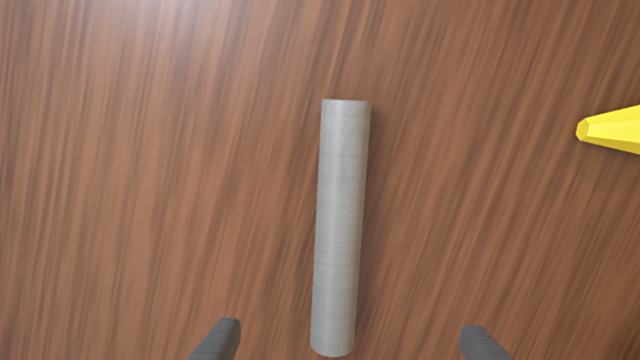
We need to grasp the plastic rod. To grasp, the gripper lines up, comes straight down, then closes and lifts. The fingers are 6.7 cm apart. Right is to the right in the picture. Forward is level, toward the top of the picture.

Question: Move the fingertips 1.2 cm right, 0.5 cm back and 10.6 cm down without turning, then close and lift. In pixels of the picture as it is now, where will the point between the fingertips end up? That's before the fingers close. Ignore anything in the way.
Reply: (363, 233)

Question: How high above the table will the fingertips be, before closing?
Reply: 0.7 cm

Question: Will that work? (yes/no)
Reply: yes

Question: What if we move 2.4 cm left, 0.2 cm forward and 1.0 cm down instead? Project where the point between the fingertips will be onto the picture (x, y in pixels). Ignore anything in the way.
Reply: (277, 310)

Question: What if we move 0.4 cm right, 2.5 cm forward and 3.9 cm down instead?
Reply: (356, 218)
